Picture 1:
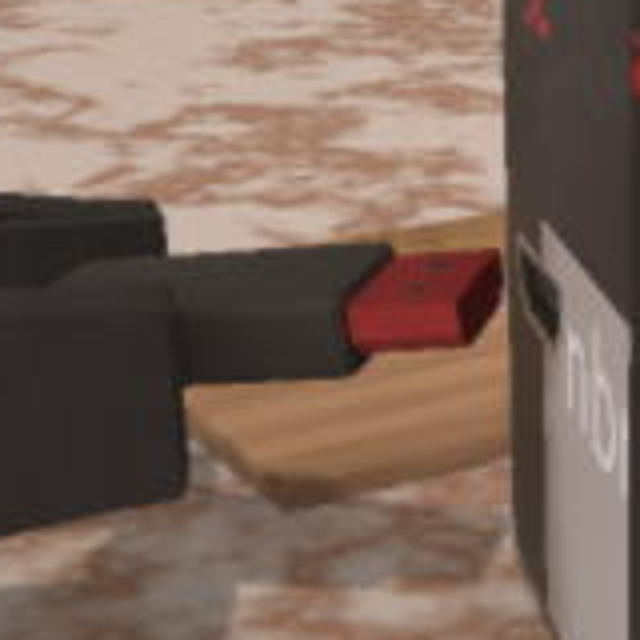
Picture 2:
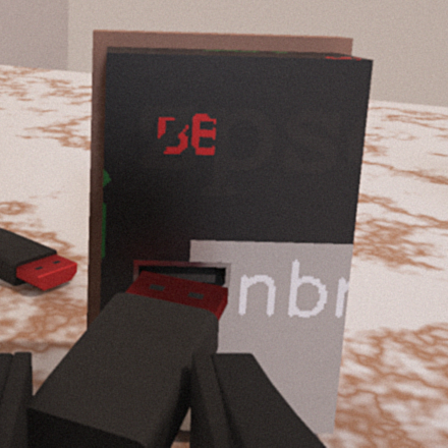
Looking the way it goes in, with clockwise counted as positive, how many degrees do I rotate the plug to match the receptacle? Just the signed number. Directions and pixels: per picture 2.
+2

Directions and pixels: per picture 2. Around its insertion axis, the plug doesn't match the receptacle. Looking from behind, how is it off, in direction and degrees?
Counter-clockwise by 2°

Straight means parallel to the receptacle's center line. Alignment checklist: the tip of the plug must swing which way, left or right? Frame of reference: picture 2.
left
